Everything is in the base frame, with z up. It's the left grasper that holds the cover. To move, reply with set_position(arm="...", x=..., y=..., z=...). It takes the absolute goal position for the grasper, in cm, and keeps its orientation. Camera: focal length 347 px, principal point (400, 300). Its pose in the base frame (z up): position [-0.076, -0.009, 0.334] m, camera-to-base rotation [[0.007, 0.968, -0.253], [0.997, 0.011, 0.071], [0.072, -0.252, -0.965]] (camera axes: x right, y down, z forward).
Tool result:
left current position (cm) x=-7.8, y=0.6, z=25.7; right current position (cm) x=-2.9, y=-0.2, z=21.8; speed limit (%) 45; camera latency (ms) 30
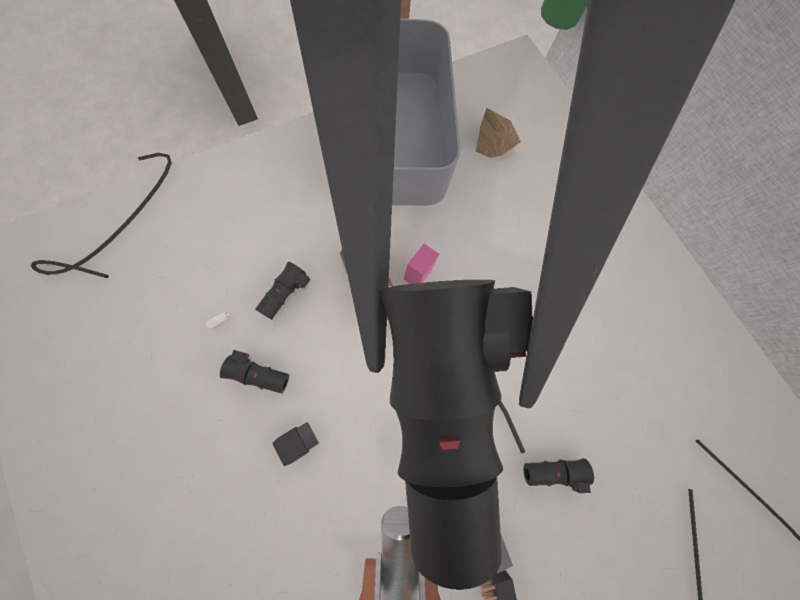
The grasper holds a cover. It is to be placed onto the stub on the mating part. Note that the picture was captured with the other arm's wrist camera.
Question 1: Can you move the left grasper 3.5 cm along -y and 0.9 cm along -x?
set_position(arm="left", x=-8.7, y=-2.9, z=25.7)

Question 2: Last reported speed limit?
45%
